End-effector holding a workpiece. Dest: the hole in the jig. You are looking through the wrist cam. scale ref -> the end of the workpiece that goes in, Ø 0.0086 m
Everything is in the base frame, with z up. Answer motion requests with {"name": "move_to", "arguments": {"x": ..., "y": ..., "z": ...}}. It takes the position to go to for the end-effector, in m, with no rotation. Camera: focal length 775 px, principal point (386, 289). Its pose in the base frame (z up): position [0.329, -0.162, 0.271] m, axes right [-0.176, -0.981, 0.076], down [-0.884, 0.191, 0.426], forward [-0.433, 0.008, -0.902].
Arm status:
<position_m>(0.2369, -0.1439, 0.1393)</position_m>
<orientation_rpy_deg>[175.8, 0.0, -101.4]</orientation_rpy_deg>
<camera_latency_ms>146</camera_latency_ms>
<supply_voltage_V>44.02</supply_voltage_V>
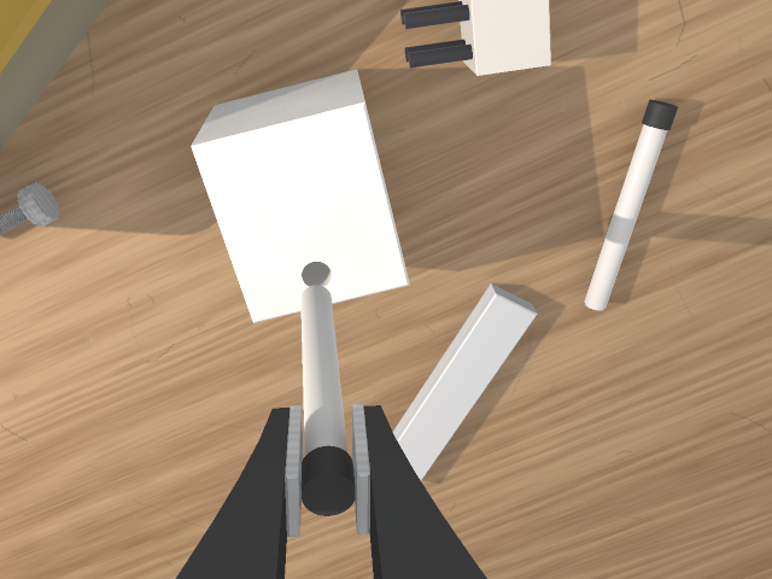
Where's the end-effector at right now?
(0.2369, -0.1439, 0.1393)
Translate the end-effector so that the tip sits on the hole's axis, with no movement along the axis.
{"name": "move_to", "arguments": {"x": 0.2340, "y": -0.1433, "z": 0.1393}}
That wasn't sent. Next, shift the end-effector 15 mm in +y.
{"name": "move_to", "arguments": {"x": 0.2369, "y": -0.1289, "z": 0.1393}}
